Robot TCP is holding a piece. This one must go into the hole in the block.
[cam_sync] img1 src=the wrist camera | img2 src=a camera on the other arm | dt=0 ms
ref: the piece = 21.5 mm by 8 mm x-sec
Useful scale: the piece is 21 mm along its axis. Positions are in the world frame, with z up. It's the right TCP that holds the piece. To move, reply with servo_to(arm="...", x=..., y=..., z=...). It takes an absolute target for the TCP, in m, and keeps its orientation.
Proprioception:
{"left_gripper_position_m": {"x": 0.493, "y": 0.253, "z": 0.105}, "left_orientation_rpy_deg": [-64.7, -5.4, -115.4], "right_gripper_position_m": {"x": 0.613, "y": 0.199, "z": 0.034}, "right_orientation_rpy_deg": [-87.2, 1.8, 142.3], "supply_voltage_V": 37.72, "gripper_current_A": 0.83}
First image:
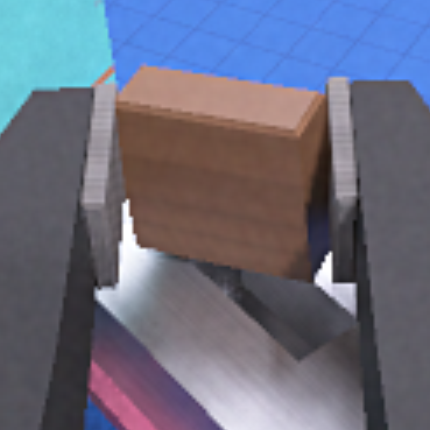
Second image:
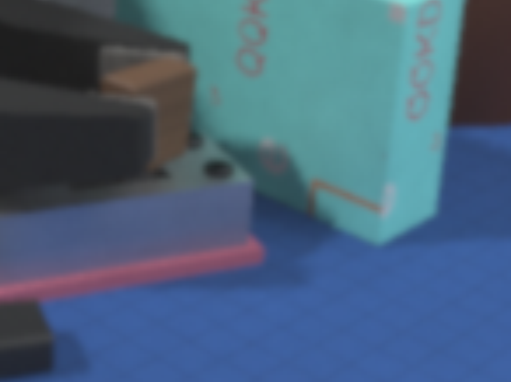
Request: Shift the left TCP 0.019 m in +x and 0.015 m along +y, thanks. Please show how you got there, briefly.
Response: Now at {"x": 0.493, "y": 0.253, "z": 0.105}
Move by {"x": 0.019, "y": 0.015, "z": 0.000}
x: 0.493 + 0.019 = 0.512
y: 0.253 + 0.015 = 0.268
z: 0.105 + 0.000 = 0.105
Answer: servo_to(arm="left", x=0.512, y=0.268, z=0.105)
